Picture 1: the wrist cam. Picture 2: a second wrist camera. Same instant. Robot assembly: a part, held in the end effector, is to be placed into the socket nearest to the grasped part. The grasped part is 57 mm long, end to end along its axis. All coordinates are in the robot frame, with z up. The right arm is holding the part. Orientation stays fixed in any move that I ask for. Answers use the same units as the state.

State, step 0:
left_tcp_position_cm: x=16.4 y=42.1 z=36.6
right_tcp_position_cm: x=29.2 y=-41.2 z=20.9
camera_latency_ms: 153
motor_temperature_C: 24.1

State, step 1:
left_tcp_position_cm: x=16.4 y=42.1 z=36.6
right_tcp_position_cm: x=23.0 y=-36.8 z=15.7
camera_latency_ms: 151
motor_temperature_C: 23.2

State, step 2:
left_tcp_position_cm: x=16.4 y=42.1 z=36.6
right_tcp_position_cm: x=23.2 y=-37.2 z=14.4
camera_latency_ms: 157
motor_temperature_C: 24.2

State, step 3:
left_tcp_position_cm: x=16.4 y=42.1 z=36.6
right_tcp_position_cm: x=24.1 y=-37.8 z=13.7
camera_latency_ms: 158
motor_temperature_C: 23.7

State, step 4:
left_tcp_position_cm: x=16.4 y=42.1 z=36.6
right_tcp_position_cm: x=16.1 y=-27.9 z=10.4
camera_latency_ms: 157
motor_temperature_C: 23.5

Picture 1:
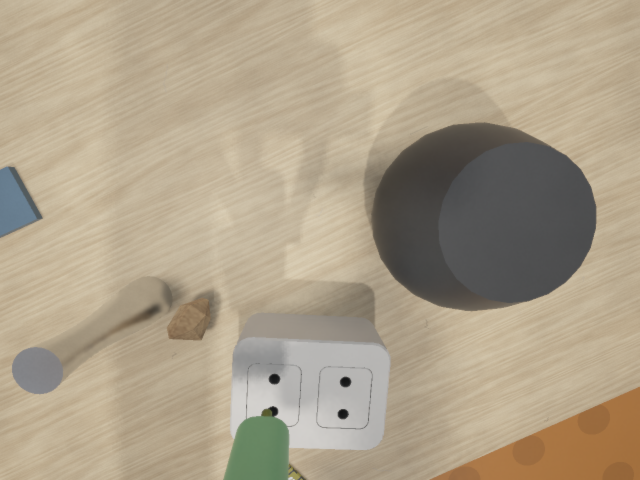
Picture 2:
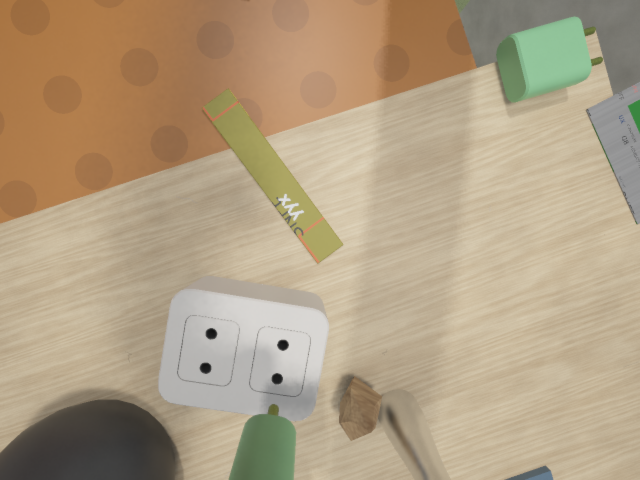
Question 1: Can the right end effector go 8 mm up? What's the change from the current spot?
x=0.0 y=0.0 z=0.8
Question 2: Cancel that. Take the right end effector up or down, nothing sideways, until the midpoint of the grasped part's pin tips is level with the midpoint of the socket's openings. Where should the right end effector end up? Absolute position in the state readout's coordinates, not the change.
x=16.1 y=-27.9 z=6.6
